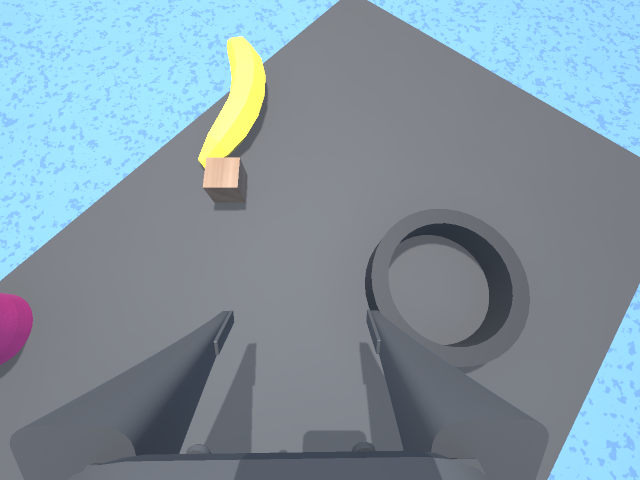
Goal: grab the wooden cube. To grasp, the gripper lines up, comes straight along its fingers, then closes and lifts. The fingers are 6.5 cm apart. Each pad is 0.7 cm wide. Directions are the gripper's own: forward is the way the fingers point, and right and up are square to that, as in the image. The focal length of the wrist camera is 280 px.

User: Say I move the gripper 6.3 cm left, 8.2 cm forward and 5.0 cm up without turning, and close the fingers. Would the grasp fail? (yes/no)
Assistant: no

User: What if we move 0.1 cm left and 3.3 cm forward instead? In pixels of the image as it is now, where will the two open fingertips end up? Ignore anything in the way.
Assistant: [248, 285] and [355, 285]

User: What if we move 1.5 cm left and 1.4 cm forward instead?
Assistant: [212, 301] and [334, 300]
